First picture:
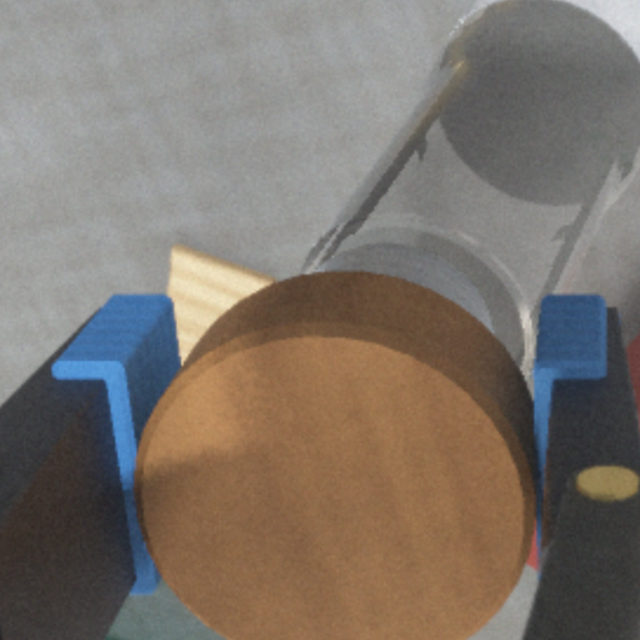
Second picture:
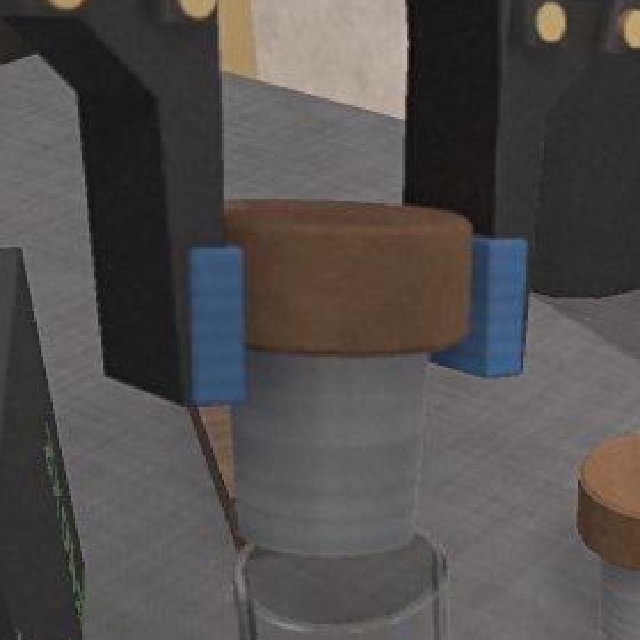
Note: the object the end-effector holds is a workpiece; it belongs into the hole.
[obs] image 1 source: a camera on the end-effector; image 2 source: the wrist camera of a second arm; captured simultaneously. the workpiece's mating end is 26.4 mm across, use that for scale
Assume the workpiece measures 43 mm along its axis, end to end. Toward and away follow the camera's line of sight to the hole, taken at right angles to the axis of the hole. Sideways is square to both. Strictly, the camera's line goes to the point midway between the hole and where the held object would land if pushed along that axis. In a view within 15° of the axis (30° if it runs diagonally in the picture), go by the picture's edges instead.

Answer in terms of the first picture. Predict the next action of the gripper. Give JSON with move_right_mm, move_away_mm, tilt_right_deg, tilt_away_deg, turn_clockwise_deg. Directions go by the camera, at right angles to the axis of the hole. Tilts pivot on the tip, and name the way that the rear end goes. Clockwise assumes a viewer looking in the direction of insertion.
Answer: {"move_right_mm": 1.5, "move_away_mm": 0.8, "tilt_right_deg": -5, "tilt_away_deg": 17, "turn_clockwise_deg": 0}
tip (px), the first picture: [391, 340]
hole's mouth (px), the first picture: [415, 325]
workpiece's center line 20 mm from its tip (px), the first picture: [367, 411]
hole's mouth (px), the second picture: [340, 566]
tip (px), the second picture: [327, 530]
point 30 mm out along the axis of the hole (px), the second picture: [326, 374]
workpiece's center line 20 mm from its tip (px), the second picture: [327, 386]
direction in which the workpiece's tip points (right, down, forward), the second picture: [-0.05, 0.93, 0.36]
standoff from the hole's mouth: 6 mm
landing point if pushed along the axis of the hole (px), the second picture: [329, 564]
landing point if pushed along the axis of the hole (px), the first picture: [407, 315]
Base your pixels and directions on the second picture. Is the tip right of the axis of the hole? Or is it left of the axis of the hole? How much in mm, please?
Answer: 1 mm left
